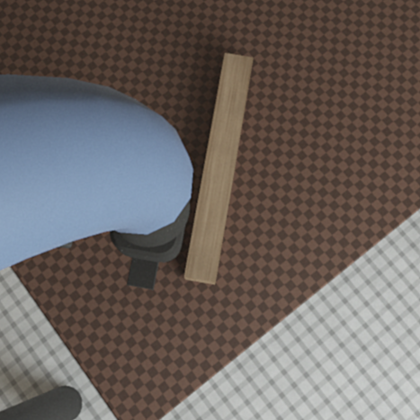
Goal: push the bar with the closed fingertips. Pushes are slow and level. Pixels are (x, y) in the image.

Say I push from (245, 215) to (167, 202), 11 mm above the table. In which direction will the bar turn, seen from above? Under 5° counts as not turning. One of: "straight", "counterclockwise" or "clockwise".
clockwise

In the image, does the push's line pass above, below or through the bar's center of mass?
Below it

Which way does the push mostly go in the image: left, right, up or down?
left
